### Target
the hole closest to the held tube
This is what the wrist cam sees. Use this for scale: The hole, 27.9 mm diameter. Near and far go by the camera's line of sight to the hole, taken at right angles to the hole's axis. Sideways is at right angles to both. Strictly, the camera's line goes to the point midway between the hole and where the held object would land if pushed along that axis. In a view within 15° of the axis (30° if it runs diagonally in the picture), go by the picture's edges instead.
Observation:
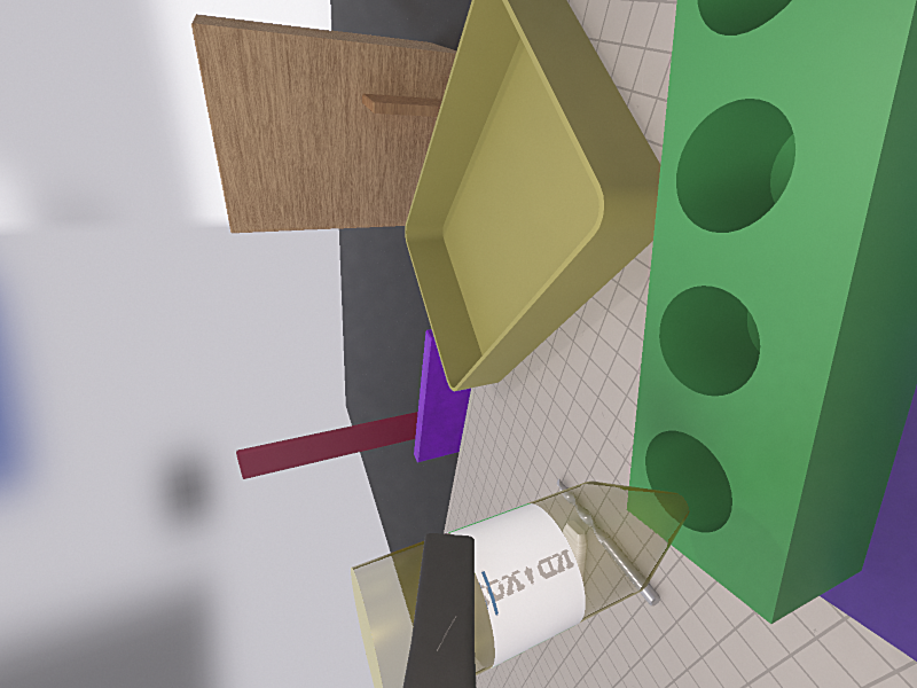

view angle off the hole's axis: 46°
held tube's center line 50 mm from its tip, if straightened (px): [511, 569]
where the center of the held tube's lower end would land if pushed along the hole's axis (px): [702, 495]
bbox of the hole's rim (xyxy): [645, 430, 732, 532]
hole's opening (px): [684, 480]
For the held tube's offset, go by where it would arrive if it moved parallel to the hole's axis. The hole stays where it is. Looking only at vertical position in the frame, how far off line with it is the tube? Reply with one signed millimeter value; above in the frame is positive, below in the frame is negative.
-5 mm
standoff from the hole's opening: 9 mm
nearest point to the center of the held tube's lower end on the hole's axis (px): [660, 489]
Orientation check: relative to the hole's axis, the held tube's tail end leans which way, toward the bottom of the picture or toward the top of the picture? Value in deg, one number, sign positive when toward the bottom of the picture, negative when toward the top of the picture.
+1
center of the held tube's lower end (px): [678, 505]
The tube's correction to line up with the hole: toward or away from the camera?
Away
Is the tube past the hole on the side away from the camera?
No
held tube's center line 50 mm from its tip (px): [512, 576]
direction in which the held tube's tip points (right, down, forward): [0.91, -0.17, 0.38]
